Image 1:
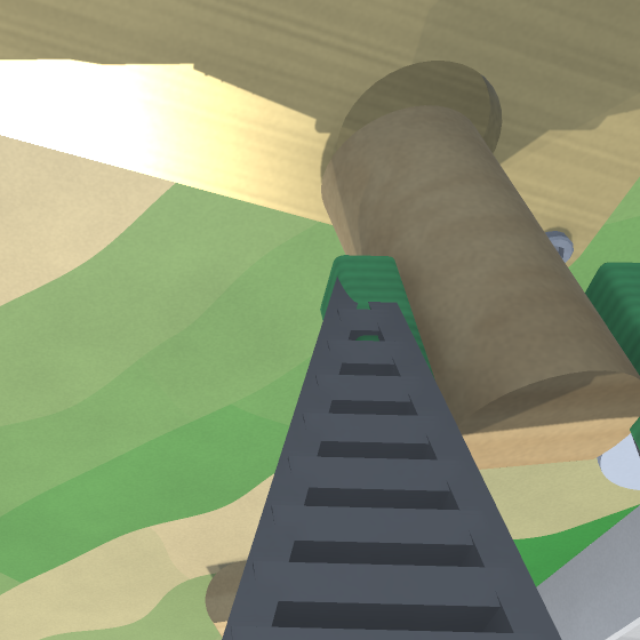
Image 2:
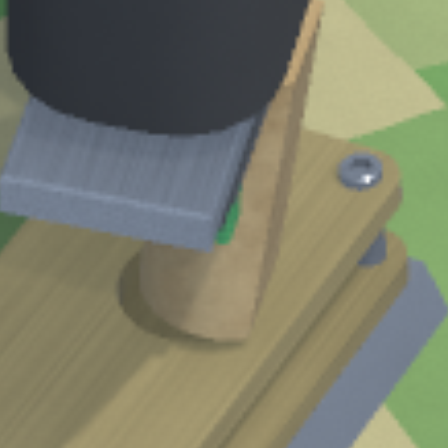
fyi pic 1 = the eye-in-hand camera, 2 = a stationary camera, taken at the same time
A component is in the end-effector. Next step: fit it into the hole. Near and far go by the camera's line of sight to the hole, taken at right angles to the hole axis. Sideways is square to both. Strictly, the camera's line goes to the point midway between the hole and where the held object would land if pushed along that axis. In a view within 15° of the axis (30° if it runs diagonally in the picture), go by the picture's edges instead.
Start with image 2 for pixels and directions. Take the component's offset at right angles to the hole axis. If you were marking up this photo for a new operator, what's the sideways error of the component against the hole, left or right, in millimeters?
Right, 2.6 mm
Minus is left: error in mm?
2.6 mm
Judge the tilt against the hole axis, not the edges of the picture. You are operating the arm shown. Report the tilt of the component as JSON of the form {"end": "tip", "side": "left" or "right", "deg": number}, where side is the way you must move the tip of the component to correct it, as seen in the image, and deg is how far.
{"end": "tip", "side": "right", "deg": 13}
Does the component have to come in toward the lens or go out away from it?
out
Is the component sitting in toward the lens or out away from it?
in
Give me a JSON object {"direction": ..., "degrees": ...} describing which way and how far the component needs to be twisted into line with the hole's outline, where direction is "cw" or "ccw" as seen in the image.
{"direction": "cw", "degrees": 16}
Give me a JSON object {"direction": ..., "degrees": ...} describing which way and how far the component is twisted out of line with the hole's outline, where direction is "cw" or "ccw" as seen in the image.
{"direction": "ccw", "degrees": 16}
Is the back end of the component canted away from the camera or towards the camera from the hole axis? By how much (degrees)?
Away, 1 degree
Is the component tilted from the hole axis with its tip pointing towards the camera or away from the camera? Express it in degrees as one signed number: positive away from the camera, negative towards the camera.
-1
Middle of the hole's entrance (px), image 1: (418, 140)
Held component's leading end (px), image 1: (399, 172)
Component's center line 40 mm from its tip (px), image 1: (528, 411)
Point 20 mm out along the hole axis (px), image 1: (473, 213)
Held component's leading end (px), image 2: (218, 286)
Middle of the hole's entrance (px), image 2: (198, 283)
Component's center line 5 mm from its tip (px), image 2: (223, 257)
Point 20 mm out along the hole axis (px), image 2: (182, 173)
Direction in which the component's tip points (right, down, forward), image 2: [-0.11, 0.67, 0.74]
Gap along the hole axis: 2.3 mm
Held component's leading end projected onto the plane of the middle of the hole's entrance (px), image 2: (220, 298)
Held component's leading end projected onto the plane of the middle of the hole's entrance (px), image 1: (394, 164)
